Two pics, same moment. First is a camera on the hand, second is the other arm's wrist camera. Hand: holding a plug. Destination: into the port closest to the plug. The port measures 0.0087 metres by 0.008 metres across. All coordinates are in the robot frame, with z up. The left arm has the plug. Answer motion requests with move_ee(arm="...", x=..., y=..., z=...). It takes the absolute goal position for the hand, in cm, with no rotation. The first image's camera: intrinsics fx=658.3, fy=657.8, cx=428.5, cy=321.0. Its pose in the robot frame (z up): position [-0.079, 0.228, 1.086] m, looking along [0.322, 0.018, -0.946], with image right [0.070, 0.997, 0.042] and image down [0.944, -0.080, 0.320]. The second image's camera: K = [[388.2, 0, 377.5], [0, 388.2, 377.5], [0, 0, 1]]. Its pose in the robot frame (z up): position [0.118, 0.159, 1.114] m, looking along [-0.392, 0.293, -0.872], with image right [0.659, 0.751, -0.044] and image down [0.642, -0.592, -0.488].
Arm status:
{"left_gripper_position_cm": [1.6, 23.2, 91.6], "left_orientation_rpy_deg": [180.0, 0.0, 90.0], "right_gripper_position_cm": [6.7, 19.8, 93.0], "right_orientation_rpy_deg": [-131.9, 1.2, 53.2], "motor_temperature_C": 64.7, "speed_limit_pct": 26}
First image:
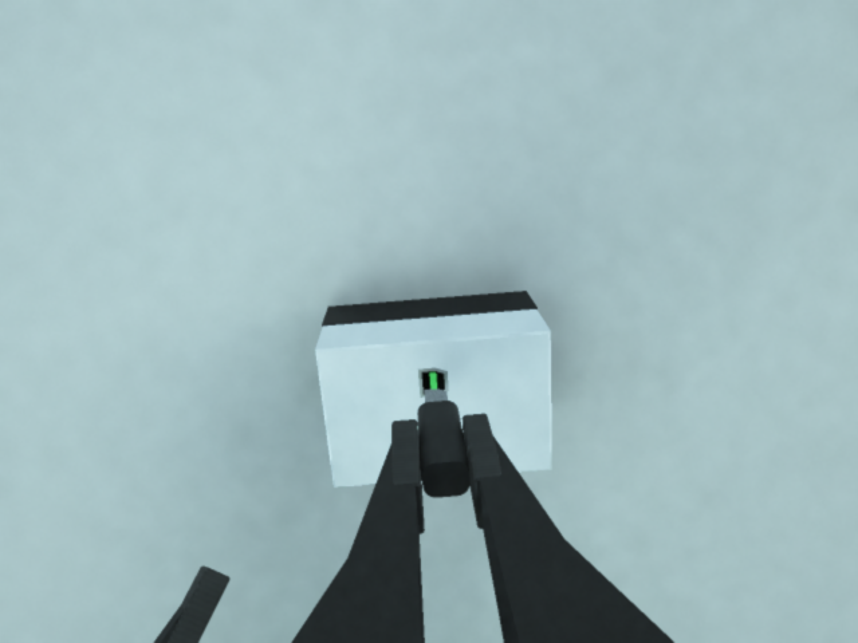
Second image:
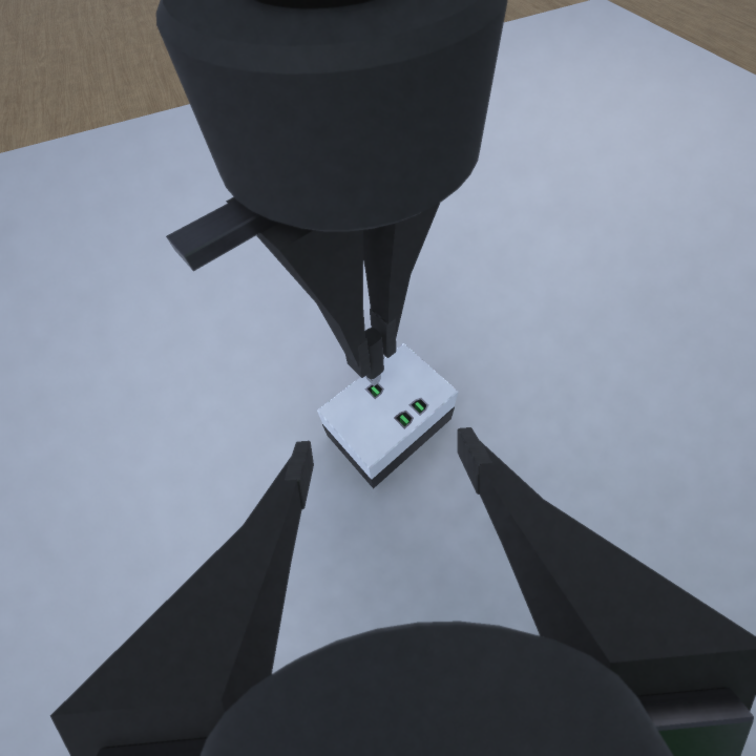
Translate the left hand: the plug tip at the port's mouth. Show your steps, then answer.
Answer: Now at [1.6, 23.2, 91.6]
Move by [0.0, 0.0, -1.5]
x: 1.6 + 0.0 = 1.6
y: 23.2 + 0.0 = 23.2
z: 91.6 - 1.5 = 90.1
Answer: move_ee(arm="left", x=1.6, y=23.2, z=90.1)

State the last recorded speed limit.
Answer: 26%
